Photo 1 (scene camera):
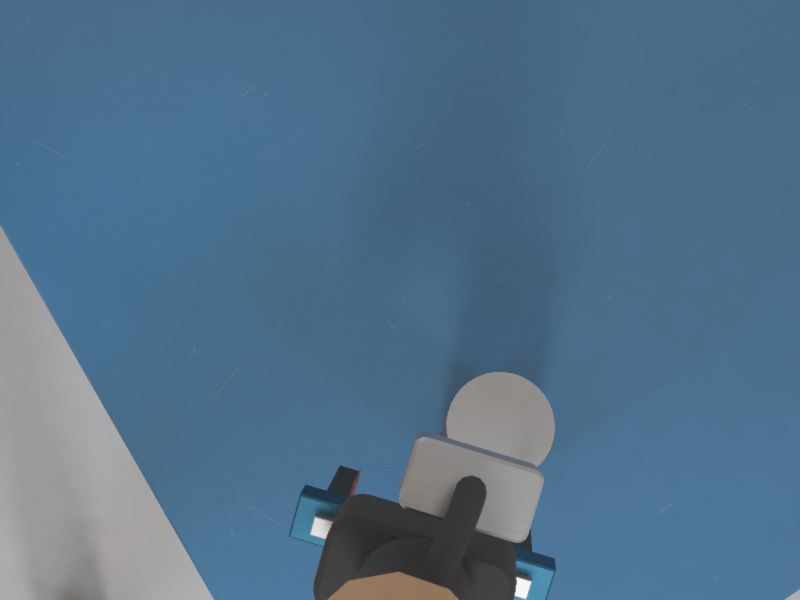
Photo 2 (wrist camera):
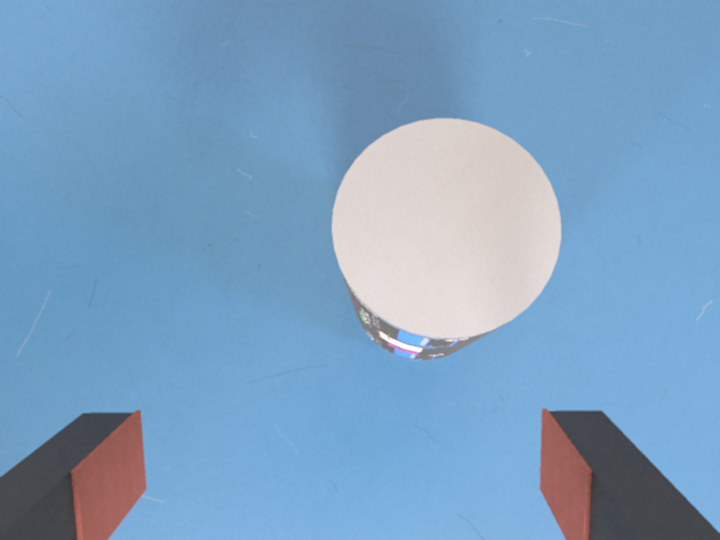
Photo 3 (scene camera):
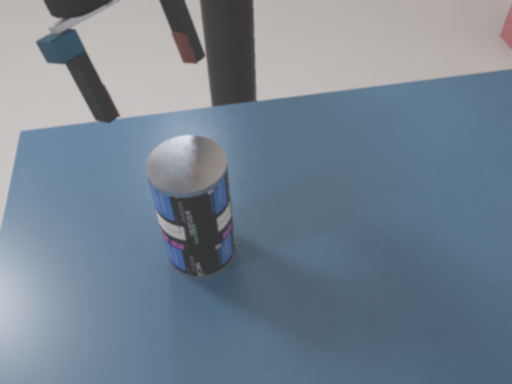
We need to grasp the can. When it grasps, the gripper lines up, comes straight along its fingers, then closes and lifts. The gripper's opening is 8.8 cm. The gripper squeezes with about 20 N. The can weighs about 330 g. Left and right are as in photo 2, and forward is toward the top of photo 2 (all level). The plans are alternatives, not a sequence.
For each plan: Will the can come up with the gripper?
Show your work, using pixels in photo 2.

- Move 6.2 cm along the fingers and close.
Open fingertips: (218, 365) and (489, 363)
Their height above the table: 9.4 cm
Way in: clear.
The fingers overlap it by 0.9 cm from their tips.
They only catch its edge, so the first finger pushes it aside.
Answer: No.

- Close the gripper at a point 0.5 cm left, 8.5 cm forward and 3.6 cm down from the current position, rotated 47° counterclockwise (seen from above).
Open fingertips: (235, 256) and (429, 57)
Their height above the table: 11.6 cm
Way in: clear.
The fingers overlap it by 1.0 cm from their tips.
They meet a corner or a slope.
That's too steep for friction to hold.
Answer: No.

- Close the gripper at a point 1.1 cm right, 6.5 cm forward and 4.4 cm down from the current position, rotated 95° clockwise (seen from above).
Open fingertips: (376, 362) and (397, 93)
Their height above the table: 10.8 cm
Way in: clear.
The fingers overlap it by 1.9 cm from their tips.
Width at the pads: 6.2 cm
Once gripped, the pads press on it about 15° from head-on.
Weight: about 330 g
Center of mass: (429, 267)
The pads can hold that.
Answer: Yes.
